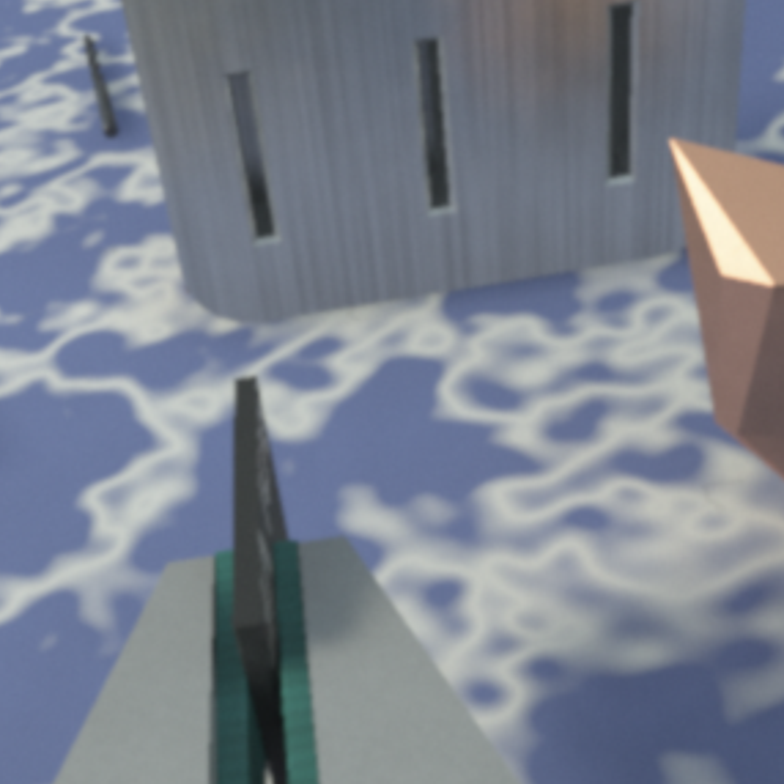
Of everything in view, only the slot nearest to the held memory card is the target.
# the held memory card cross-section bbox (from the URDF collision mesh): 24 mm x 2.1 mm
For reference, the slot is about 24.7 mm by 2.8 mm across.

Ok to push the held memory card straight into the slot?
Not yet. Swing the held memory card's tail end 2° to the right, pivoting on its leading end. Shift the held memory card 0.0021 m to the right. Then slide it straight in.
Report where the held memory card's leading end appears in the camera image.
(265, 476)
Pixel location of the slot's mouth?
(252, 162)
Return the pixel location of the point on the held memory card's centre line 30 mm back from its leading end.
(271, 713)
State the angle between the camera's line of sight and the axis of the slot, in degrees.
25°
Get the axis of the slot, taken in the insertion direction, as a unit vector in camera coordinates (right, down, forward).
[-0.02, -0.61, 0.79]
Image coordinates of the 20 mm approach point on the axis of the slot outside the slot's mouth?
(260, 229)
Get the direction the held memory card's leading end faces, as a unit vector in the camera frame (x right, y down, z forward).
[0.02, -0.61, 0.79]
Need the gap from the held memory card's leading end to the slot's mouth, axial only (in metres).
0.0706 m
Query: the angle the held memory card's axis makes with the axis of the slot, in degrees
2°
